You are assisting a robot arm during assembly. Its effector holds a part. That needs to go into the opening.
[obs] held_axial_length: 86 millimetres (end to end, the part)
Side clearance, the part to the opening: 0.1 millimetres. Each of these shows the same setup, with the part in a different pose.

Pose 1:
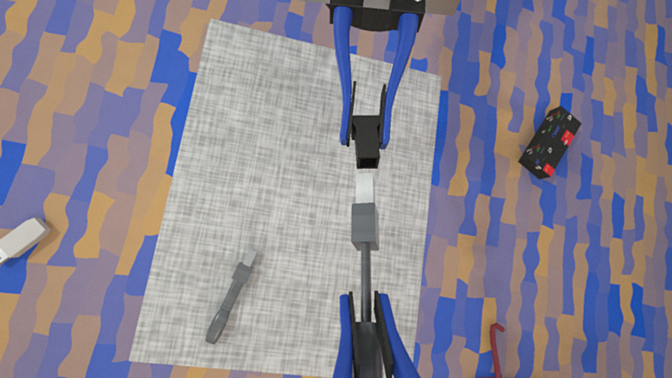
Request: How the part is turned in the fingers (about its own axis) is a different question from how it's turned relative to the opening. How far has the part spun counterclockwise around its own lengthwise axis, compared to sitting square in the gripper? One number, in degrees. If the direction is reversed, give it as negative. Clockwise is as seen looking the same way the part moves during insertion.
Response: 13

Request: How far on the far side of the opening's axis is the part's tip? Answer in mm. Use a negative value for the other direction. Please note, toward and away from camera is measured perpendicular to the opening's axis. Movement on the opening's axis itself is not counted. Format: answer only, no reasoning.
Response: -2.9
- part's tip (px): [365, 176]
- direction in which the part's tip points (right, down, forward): [0.03, -0.91, 0.41]
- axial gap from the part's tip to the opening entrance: 8.6 mm

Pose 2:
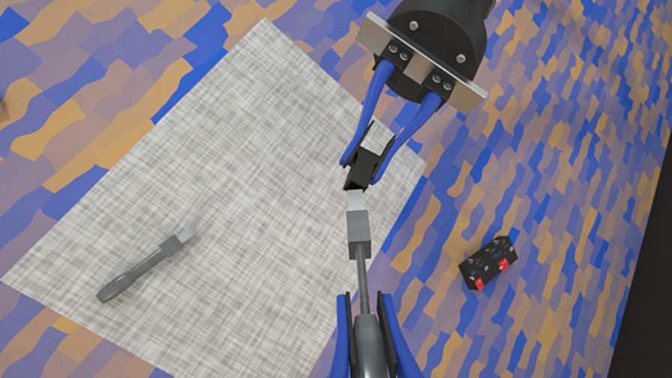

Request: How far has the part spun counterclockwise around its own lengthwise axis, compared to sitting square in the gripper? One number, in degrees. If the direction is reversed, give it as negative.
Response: 4

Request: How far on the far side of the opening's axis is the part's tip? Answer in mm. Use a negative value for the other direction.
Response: -3.5
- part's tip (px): [355, 194]
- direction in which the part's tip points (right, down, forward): [-0.03, -0.74, 0.67]
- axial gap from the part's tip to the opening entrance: 6.3 mm

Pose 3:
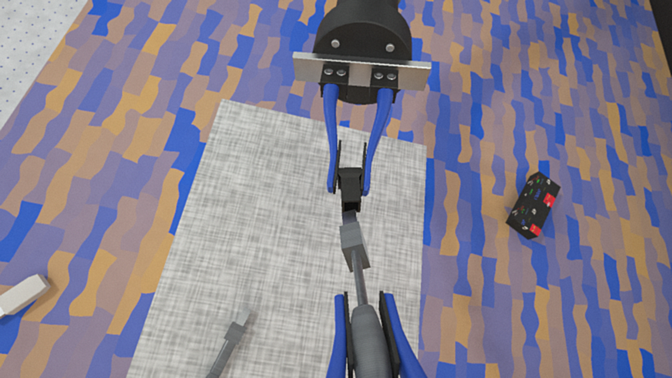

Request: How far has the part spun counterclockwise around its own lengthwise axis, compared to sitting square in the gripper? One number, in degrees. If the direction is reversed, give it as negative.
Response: 16

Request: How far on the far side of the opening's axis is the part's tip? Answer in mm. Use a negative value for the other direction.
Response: 0.9
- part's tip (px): [350, 216]
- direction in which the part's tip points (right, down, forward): [-0.05, -0.51, 0.86]
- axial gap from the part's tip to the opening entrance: 5.2 mm

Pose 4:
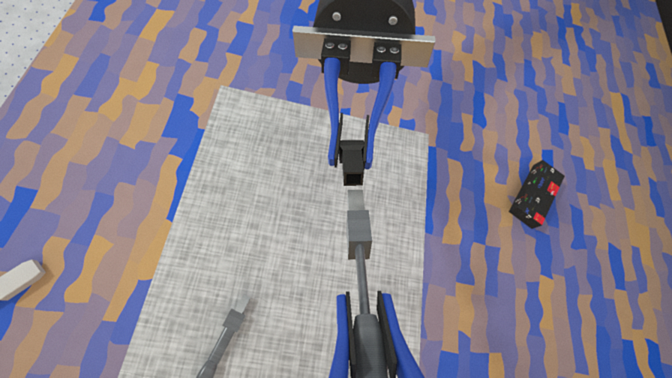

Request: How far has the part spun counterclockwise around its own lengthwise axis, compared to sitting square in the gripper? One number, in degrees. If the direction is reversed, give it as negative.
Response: 0

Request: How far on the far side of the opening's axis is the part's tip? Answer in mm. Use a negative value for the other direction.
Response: 0.0
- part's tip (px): [354, 194]
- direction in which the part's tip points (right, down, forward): [-0.03, -0.74, 0.67]
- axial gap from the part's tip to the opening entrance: 9.9 mm
